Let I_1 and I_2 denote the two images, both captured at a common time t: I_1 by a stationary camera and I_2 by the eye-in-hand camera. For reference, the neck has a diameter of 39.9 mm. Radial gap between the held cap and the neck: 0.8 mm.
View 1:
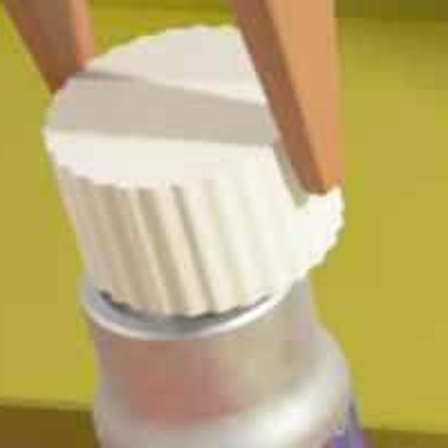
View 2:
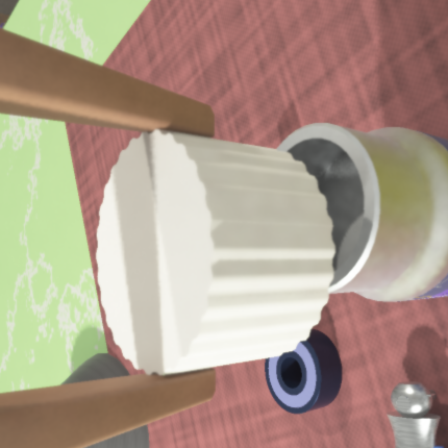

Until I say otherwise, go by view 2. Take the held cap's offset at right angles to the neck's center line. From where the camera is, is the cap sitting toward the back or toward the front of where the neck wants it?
back
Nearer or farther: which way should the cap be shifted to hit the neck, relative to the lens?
Nearer
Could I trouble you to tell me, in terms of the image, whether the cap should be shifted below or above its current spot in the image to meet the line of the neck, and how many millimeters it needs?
Above, 10.3 mm
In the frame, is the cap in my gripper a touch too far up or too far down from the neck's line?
down
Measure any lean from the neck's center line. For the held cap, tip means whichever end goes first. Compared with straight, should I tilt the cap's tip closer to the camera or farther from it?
Farther from the camera.
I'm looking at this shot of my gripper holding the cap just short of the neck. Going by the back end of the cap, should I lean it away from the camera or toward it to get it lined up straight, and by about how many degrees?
Toward the camera, 3°
